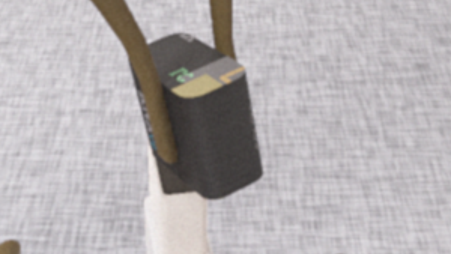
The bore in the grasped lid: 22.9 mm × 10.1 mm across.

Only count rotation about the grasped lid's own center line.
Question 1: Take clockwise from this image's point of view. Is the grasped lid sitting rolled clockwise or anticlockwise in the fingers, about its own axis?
clockwise

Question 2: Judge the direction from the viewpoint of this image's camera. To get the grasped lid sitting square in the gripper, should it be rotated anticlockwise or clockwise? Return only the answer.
anticlockwise
